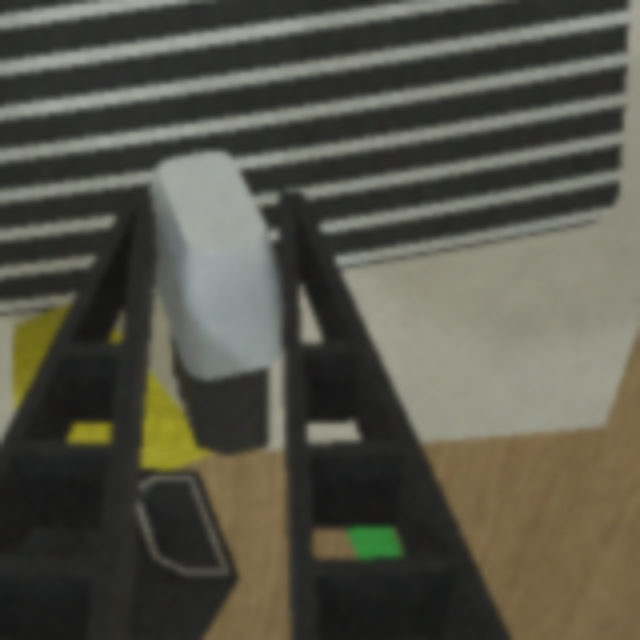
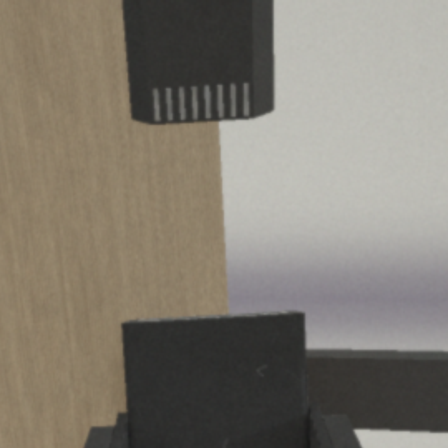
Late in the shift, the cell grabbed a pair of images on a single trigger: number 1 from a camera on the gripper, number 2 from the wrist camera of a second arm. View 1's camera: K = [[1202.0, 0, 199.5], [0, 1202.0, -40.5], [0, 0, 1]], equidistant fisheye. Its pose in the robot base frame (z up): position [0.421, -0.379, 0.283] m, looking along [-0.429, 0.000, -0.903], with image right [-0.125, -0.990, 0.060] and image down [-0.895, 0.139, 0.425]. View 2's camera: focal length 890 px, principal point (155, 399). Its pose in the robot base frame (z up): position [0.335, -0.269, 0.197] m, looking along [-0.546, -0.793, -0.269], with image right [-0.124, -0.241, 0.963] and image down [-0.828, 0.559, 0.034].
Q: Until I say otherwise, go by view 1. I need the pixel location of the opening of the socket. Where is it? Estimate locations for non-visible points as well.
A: (176, 524)
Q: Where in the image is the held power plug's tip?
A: (217, 409)
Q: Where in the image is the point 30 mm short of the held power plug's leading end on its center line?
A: (211, 237)
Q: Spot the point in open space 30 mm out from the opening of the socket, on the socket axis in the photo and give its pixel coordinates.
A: (251, 377)
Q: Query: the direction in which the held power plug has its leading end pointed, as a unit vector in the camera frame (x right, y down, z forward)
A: [0.03, 0.89, 0.46]
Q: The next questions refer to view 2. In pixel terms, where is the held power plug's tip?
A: (202, 114)
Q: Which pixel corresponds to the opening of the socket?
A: (212, 316)
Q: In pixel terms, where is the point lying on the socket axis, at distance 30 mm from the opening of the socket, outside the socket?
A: (200, 67)
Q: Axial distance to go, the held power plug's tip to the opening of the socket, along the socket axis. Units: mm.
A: 24.0 mm
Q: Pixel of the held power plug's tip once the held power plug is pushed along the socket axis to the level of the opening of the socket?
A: (212, 317)
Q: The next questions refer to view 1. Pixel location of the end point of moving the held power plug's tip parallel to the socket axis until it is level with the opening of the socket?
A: (160, 524)
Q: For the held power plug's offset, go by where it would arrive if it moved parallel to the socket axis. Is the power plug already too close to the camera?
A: Yes
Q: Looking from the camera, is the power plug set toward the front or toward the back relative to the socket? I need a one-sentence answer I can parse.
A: It is set toward the front.
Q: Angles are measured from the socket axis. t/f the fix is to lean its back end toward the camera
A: false
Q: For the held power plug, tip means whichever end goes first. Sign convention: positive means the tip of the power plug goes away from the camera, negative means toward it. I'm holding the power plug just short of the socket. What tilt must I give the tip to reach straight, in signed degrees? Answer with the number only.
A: -13
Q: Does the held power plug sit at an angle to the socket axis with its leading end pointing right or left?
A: right
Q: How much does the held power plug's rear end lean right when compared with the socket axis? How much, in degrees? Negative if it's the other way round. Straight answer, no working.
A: -18
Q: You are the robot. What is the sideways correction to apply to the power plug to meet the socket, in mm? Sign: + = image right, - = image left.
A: +2.1 mm
